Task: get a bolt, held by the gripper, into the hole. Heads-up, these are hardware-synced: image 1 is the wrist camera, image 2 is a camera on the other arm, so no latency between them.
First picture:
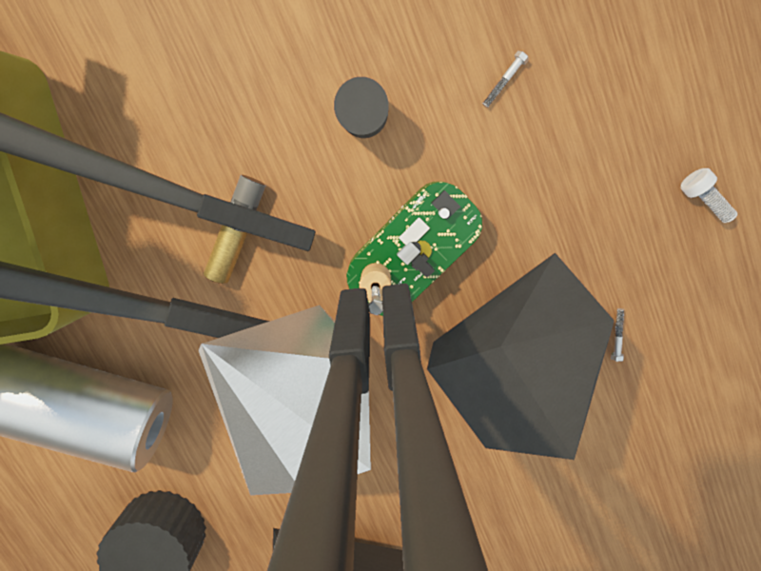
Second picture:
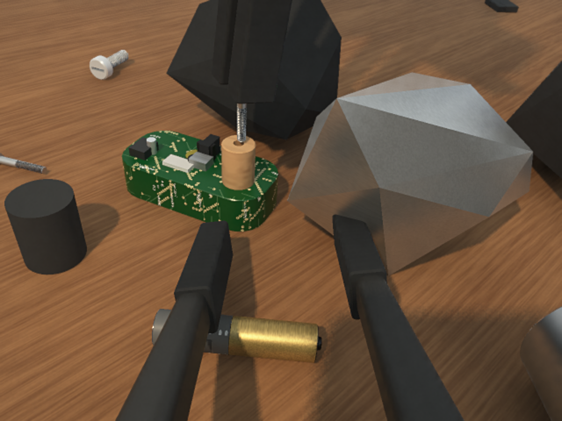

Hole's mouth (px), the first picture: x=375, y=286
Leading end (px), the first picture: x=375, y=290
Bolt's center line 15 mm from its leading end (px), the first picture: x=375, y=301
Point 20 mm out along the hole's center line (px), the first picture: x=374, y=301
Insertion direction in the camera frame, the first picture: [0.01, -0.23, 0.97]
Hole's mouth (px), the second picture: x=238, y=143
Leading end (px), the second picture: x=241, y=139
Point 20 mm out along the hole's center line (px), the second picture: x=239, y=87
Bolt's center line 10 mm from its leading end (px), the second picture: x=241, y=112
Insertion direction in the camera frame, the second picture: [-0.06, 0.78, 0.63]
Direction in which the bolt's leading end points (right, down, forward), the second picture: [-0.06, 0.79, 0.61]
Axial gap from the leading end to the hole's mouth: 1.1 mm
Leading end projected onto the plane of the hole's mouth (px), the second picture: x=241, y=142
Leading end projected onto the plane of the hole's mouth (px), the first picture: x=375, y=289
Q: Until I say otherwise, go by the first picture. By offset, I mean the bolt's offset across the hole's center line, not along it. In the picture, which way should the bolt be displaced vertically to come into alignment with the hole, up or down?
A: Up
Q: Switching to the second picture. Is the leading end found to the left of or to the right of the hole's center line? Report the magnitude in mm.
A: Right, 0.9 mm
